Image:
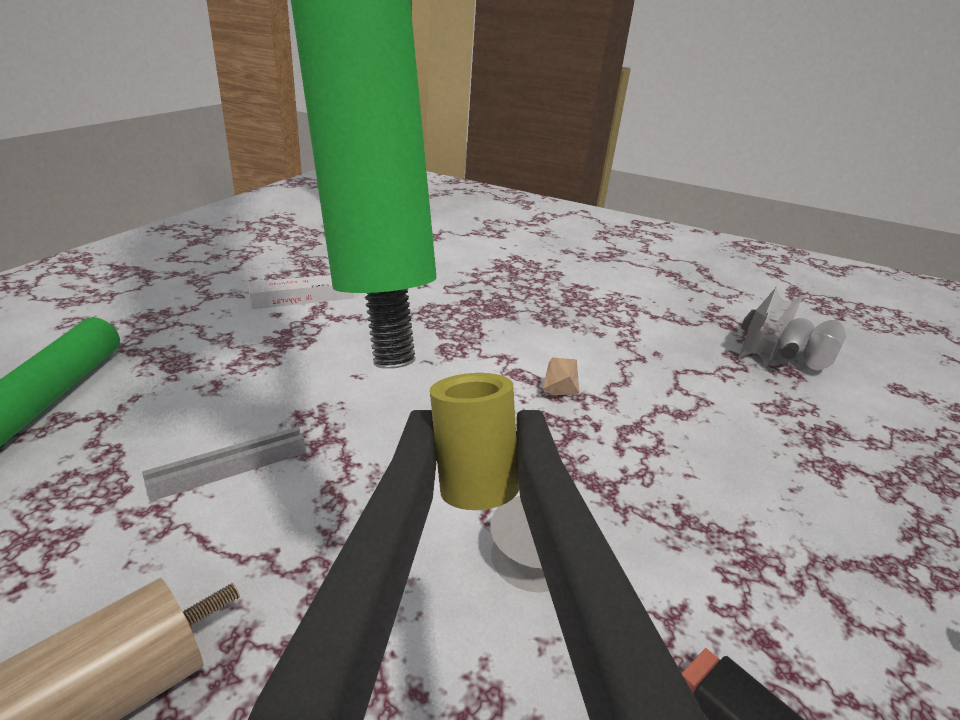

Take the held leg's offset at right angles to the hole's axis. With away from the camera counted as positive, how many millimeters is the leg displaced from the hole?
16.0 mm
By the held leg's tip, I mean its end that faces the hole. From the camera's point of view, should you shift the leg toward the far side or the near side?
The near side
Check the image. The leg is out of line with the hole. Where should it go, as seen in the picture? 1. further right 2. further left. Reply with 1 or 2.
1
